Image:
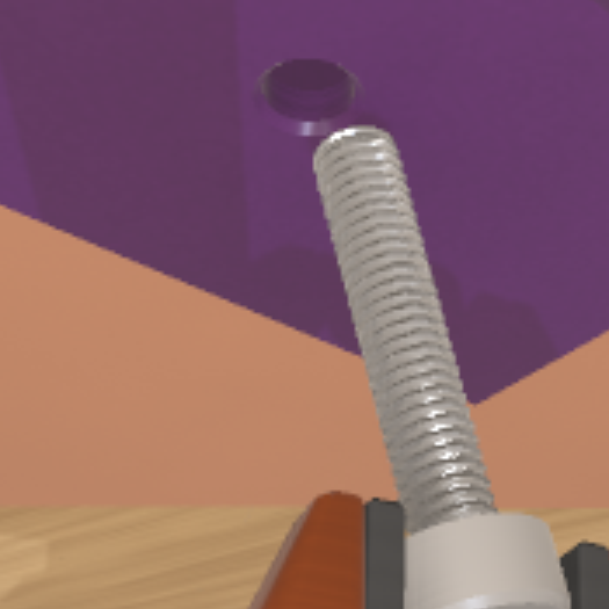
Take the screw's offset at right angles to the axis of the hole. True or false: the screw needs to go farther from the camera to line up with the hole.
False
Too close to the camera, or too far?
Too far.
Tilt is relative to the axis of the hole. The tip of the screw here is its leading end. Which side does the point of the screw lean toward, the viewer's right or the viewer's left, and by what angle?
The viewer's left, 11°
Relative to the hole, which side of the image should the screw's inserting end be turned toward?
Right
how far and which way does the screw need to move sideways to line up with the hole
3.0 mm left
